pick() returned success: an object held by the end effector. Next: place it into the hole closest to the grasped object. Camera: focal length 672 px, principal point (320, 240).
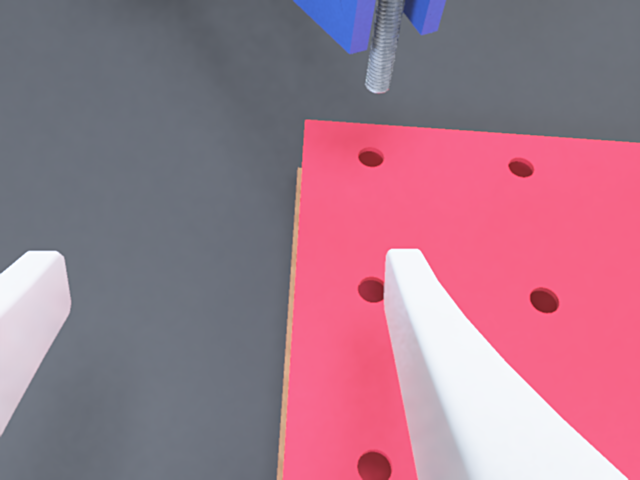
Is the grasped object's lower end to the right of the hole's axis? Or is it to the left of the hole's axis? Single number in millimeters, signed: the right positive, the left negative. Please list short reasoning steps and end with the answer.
Bottom at (377, 85), hole at (371, 157)
Gap along the axis ≈ 28.0 mm
Pushed straight in, it lands at (363, 161)
Its miss has a component of 6.5 px to the left
Scale that way ≈ 3.61 px/mm
Offset = 6.5 / 3.61 = 1.8 mm
Answer: -1.8

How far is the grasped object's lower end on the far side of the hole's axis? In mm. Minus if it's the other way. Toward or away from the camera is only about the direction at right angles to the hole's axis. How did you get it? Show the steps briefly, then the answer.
Bottom at (377, 85), hole at (371, 157)
Gap along the axis ≈ 28.0 mm
Pushed straight in, it lands at (363, 161)
Its miss has a component of 5.3 px nearer to the camera
Scale that way ≈ 2.73 px/mm
Offset = 5.3 / 2.73 = 1.9 mm
Answer: -1.9
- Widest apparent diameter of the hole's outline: 27 px
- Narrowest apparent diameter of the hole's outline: 20 px
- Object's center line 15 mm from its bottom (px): (385, 33)
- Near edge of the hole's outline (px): (369, 167)
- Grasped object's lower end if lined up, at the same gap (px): (385, 81)
